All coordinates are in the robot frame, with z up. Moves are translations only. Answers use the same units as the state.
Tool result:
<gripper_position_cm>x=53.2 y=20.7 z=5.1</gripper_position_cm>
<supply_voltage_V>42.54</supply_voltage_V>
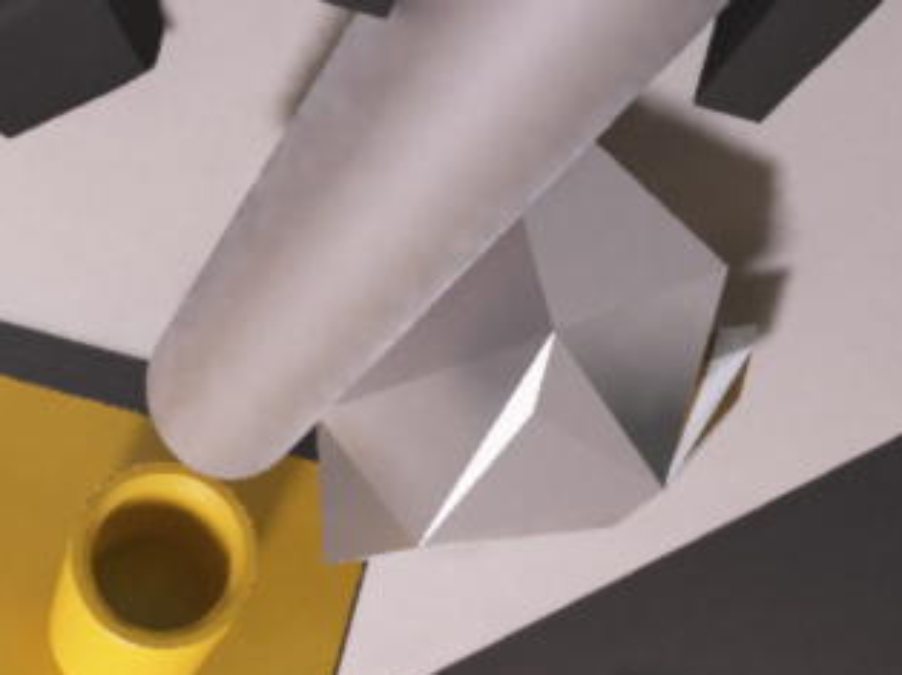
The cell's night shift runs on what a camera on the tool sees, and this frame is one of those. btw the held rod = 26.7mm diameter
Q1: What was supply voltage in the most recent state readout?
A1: 42.54 V
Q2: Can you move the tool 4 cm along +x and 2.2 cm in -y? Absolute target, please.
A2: x=57.2 y=18.5 z=5.1
